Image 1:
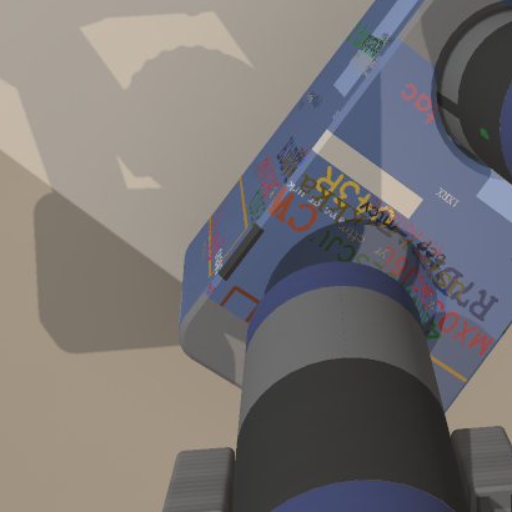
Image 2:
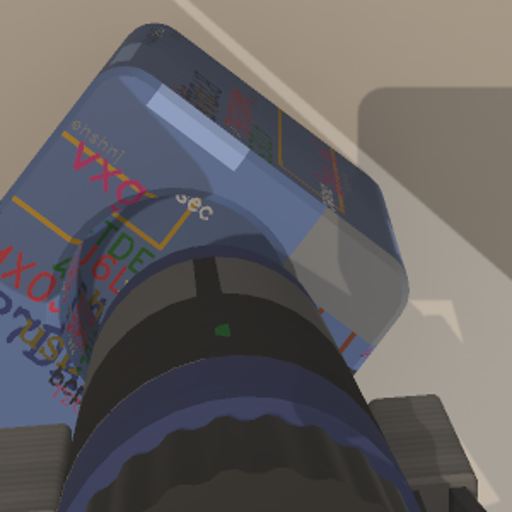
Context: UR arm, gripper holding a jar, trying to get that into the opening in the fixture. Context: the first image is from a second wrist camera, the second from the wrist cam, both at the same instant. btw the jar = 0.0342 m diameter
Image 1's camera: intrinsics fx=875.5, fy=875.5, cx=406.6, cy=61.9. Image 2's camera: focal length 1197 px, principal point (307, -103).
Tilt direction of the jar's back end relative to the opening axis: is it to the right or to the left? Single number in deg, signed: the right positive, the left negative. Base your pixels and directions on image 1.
-8
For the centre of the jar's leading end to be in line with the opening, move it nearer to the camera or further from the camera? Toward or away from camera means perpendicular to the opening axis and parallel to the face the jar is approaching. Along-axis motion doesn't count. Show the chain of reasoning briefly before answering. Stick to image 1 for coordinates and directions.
Image 1: leading end at (335, 335), opening at (356, 310)
Image 2: leading end at (211, 362), opening at (174, 314)
Let g be the gap along the axis, d the offset away from image 1's camera, and s the offset to the right in image 1
s ≈ -5.7 mm
In image 1 it looks 2.7 mm out along the axis: 0.42 g + 0.91 d + 0.03 s = 2.7
In image 2 it looks 5.5 mm out along the axis: 0.38 g - 0.79 d + 0.48 s = 5.5
Solving: g = 14.4 mm, d = -3.5 mm
=> Further
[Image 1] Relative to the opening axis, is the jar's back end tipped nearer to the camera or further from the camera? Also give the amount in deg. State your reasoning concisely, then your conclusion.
Leading end at (335, 335)
30 mm back along its center line: (343, 439)
If it were straight, that would be at (360, 414)
The difference has a component of 17.4 px further from the camera
At about 5.56 px/mm, that's 17.4 / 5.56 = 3.1 mm
Its back end leans asin(3.1 / 30) = 6° that way, so its leading end points nearer to the camera
=> Further, 6 degrees
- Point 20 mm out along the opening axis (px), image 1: (372, 352)
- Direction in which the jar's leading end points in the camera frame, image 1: [-0.12, -0.27, 0.95]
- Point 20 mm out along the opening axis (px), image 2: (162, 370)
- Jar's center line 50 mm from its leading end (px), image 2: (229, 501)
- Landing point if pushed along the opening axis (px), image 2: (216, 323)
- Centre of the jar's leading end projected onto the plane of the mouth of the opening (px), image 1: (325, 305)
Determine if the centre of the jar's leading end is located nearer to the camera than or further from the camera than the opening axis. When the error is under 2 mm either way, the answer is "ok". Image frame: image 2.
ok
